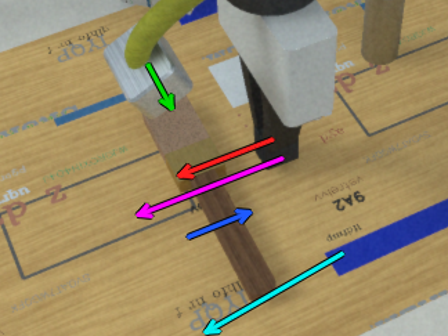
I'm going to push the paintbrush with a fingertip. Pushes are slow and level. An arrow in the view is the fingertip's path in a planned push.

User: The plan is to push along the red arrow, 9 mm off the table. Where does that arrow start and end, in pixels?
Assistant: From (272, 139) to (179, 175)

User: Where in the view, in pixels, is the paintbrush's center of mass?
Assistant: (204, 182)

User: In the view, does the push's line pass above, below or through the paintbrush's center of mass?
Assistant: Above it

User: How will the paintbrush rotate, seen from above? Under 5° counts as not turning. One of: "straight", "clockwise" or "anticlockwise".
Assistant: anticlockwise
